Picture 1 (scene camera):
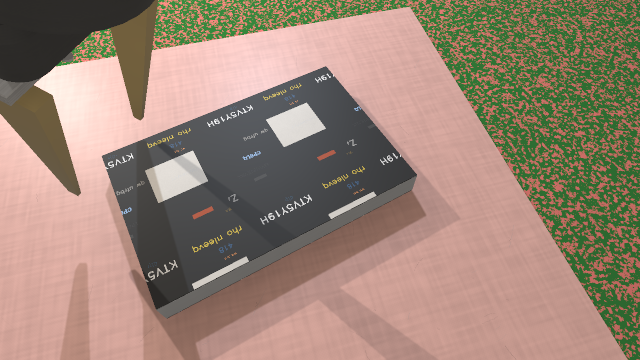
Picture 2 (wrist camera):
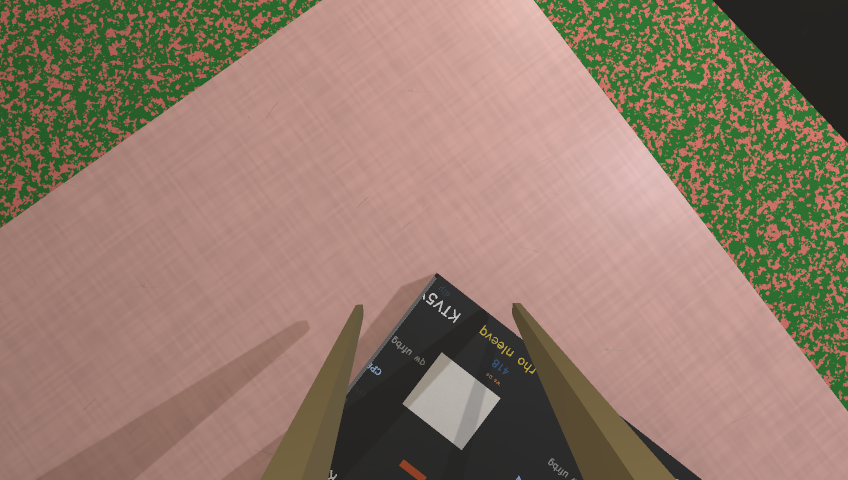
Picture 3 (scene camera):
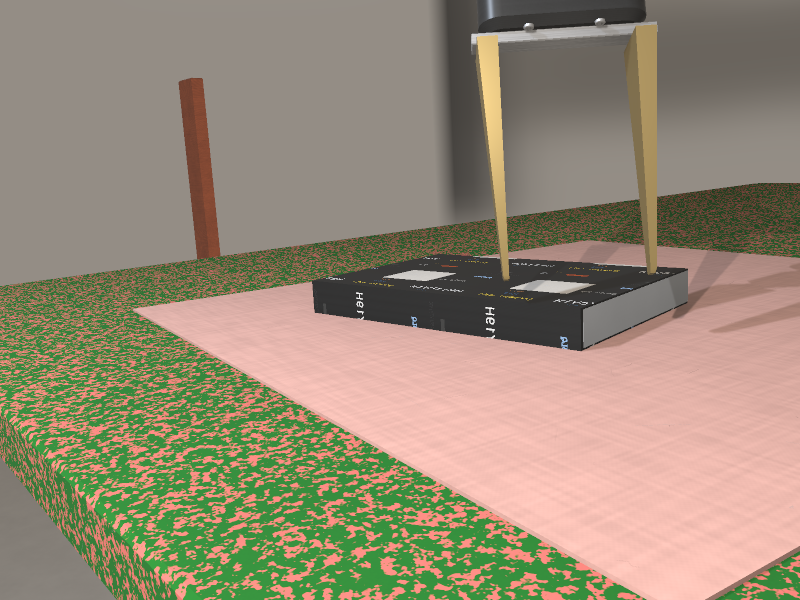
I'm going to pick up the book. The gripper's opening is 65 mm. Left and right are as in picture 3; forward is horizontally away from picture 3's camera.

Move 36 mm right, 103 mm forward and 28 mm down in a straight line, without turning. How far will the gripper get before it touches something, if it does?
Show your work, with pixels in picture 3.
Path of the gripper's tip: [578, 277] to [599, 292]
Height above the table: 32 mm to 4 mm
After 46 mm, a finger hits the book at [526, 287].
Answer: About 46 mm
